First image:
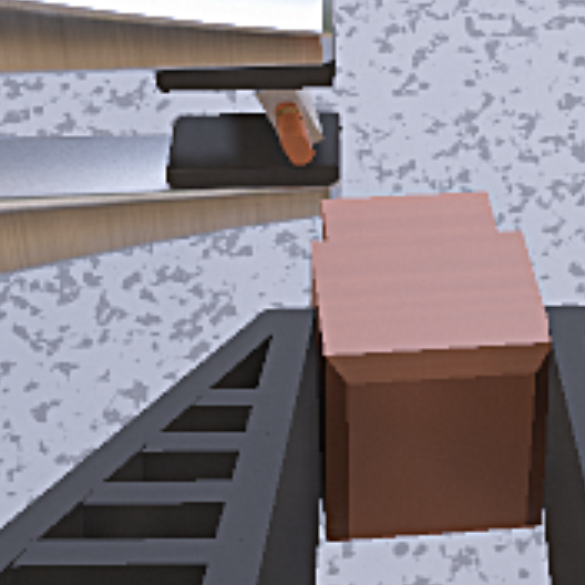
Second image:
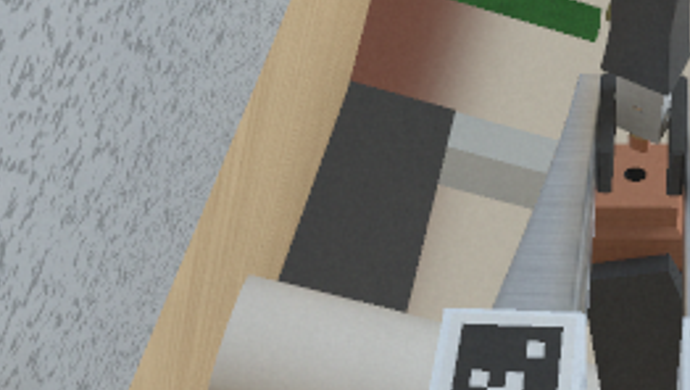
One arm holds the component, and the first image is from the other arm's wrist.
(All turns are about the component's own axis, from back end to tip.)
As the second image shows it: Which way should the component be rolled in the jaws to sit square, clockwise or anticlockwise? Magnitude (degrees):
anticlockwise, 23 deg
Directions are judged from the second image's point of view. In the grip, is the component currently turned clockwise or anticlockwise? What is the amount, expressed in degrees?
clockwise, 23 deg
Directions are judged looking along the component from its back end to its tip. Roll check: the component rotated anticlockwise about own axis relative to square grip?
no
